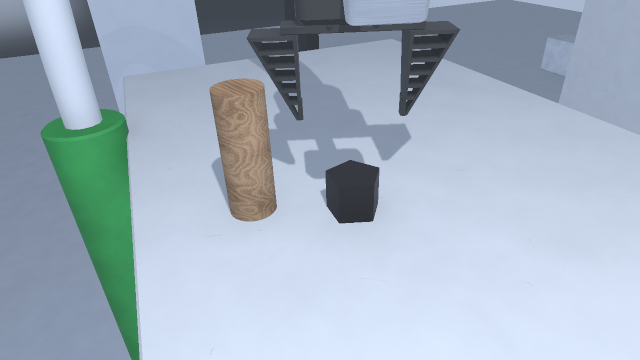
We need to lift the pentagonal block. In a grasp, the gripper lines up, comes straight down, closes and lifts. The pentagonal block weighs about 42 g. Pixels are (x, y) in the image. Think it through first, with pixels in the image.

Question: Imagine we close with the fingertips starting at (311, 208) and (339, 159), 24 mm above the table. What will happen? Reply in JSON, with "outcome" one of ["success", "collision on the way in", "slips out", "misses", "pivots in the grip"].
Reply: Way in: clear.
The fingers overlap it by 11 mm from their tips.
They meet a corner or a slope.
That's too steep for friction to hold.
Answer: {"outcome": "slips out"}
